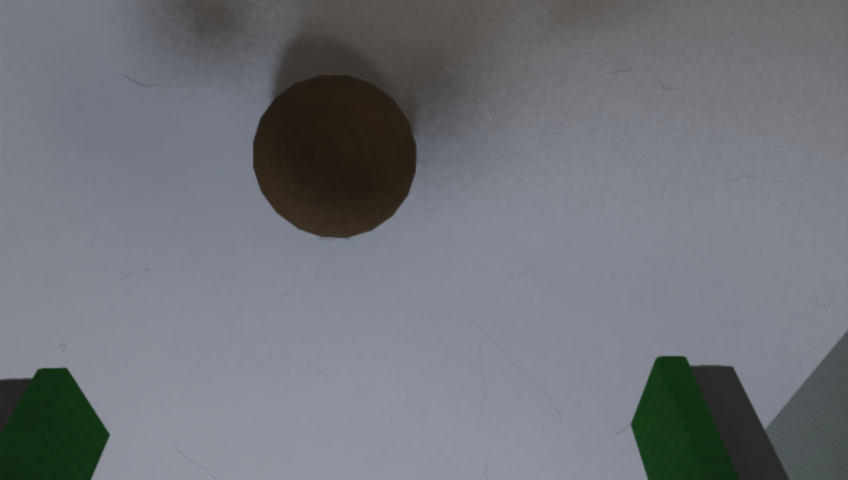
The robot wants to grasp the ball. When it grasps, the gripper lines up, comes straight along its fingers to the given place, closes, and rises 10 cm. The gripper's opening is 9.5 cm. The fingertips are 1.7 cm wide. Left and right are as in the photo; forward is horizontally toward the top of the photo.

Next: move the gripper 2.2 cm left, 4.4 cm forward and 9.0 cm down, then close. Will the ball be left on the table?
No.

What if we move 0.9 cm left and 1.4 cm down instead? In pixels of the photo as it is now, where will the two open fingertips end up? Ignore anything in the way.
(86, 375) and (570, 366)

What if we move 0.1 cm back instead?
(92, 406) and (641, 395)
